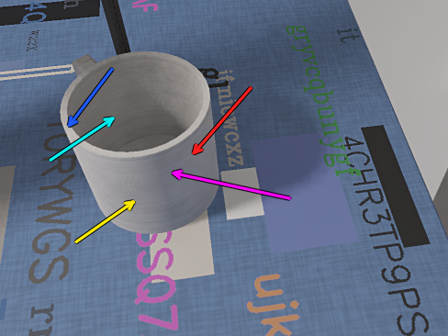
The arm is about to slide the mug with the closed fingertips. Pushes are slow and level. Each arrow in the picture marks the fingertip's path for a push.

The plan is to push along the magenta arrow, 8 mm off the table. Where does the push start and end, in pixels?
From (289, 198) to (173, 173)

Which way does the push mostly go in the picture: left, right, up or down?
left

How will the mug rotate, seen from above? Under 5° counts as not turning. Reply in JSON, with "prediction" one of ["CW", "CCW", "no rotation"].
{"prediction": "no rotation"}
